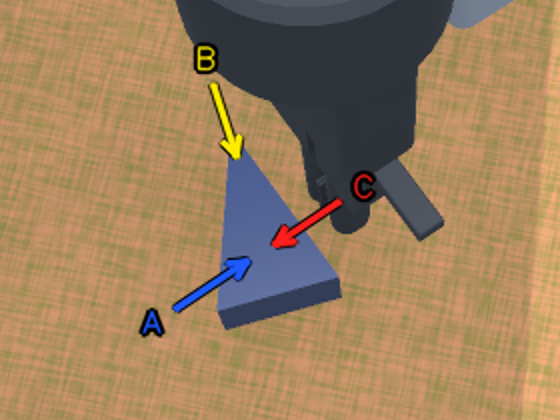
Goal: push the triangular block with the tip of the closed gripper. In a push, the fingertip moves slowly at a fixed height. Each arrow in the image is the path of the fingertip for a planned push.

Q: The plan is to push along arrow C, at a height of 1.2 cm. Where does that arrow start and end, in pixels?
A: From (338, 202) to (276, 243)

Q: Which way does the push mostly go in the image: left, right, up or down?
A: left

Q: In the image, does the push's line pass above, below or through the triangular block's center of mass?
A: Through it

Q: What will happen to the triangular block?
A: It slides along with almost no turn.
